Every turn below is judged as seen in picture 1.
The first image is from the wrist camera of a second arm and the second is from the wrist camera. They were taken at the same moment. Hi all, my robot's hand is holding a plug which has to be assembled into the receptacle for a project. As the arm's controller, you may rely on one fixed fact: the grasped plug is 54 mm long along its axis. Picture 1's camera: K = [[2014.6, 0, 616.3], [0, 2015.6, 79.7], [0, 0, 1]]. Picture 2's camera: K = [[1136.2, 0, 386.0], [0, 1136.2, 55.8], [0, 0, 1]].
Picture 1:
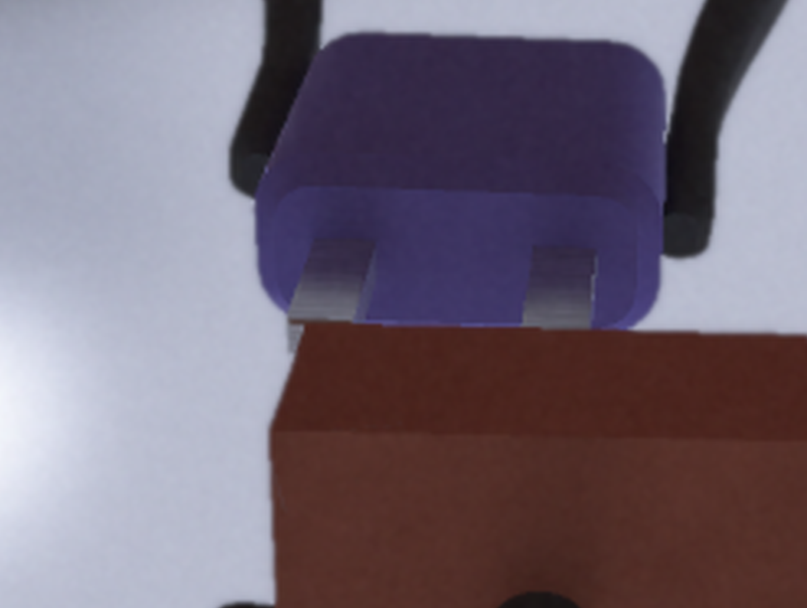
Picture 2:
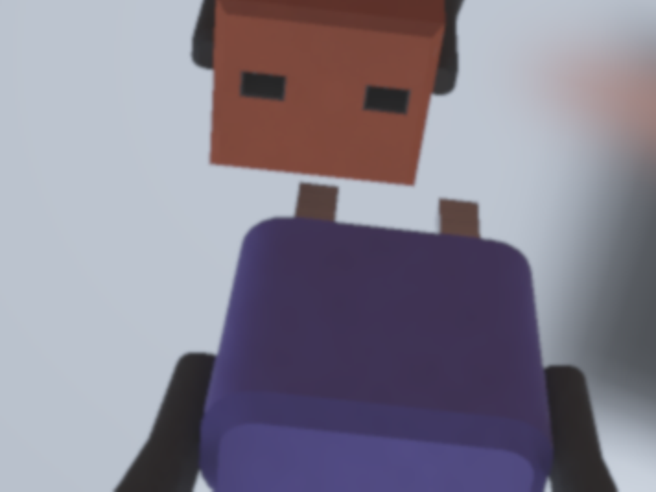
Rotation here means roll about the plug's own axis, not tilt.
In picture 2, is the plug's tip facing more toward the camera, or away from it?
Away

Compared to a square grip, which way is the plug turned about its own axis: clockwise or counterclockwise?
Counterclockwise

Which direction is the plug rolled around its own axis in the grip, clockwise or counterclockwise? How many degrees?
Counterclockwise, 6.4 degrees
